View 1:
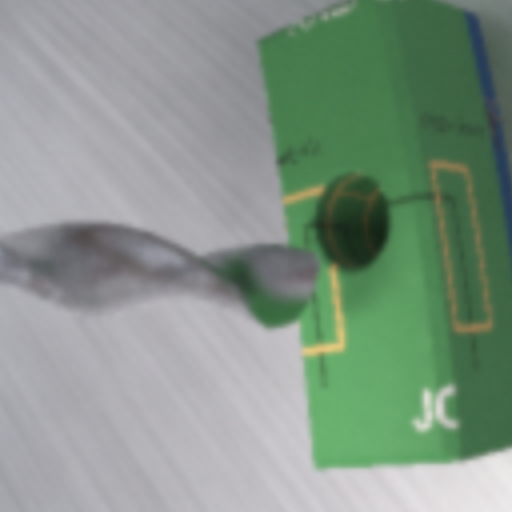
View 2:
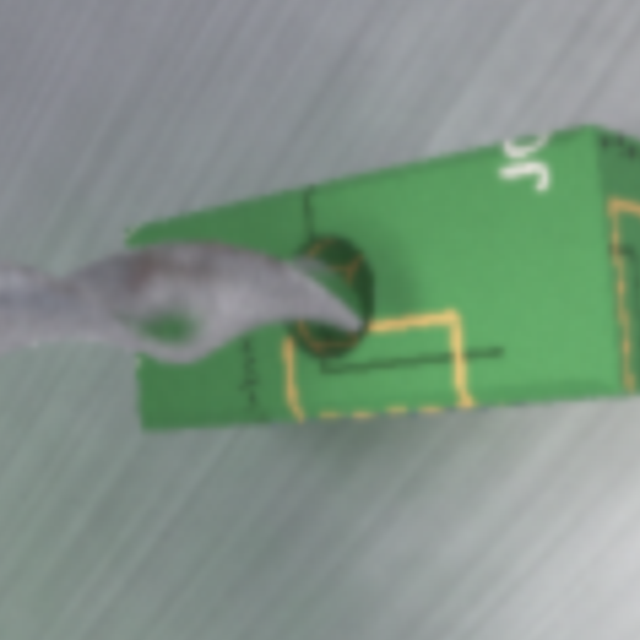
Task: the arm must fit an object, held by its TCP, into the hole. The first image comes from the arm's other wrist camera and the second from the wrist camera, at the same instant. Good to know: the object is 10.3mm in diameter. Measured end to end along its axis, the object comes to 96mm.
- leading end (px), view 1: (298, 290)
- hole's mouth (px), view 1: (348, 220)
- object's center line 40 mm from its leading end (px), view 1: (13, 262)
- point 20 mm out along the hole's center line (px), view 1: (244, 215)
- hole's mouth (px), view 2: (321, 297)
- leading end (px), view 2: (326, 293)
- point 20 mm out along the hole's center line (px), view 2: (188, 290)
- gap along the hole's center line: 10.6 mm
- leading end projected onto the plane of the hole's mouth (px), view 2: (392, 297)
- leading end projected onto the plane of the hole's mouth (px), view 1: (351, 289)
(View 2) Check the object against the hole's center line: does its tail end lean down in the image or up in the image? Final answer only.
down
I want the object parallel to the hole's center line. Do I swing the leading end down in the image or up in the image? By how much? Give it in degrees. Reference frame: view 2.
down, 4°
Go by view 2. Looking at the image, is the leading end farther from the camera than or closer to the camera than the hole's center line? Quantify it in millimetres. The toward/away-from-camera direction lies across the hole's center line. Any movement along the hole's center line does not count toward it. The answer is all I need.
closer, 8.8 mm
